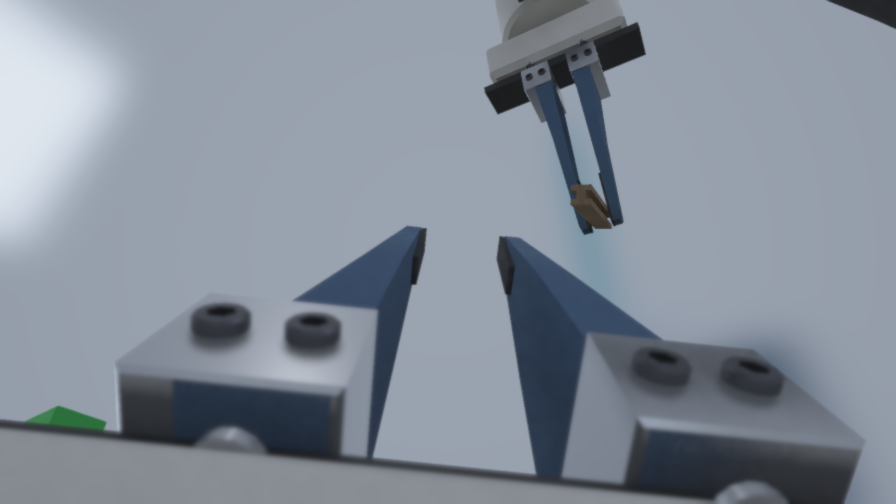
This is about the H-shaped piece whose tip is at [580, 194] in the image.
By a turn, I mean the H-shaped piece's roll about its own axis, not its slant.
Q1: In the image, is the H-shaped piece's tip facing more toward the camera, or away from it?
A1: Toward
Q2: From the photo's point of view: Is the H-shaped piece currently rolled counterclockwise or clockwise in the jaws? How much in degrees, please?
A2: Clockwise, 17 degrees
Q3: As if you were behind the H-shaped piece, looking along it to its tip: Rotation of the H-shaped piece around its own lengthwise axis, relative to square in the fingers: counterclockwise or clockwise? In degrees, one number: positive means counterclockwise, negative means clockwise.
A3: 17
